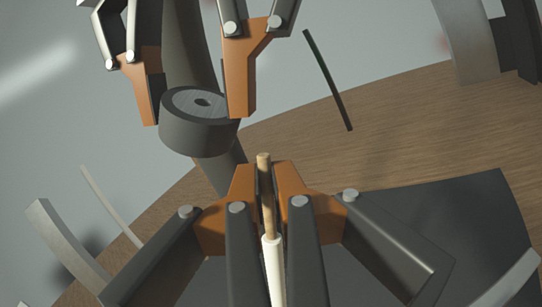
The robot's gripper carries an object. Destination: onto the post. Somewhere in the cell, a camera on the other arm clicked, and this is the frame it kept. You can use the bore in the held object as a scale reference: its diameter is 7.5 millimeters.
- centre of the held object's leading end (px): (196, 133)
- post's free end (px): (263, 154)
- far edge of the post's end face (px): (262, 152)
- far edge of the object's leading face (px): (201, 116)
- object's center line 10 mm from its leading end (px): (200, 114)
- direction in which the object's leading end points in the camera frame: [-0.34, 0.77, 0.54]
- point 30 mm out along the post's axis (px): (256, 76)
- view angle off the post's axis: 69°
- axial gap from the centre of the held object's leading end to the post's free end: 0.008 m
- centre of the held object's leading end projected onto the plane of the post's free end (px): (199, 150)
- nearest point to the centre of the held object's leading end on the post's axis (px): (261, 134)

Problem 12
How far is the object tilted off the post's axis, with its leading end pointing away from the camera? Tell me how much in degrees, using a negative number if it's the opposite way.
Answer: 20

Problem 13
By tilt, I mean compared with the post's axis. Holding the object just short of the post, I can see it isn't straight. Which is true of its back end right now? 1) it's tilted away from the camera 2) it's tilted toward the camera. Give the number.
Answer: 2

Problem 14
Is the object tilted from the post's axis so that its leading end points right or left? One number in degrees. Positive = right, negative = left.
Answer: -20

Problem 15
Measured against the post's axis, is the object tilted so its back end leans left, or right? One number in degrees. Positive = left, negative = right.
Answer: -20

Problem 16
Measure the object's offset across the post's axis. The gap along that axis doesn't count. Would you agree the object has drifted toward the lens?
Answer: No

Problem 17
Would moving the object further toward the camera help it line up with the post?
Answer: Yes

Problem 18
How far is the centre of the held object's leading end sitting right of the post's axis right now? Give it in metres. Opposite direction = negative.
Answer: -0.027

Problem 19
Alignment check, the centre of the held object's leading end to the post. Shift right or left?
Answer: right
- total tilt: 28°
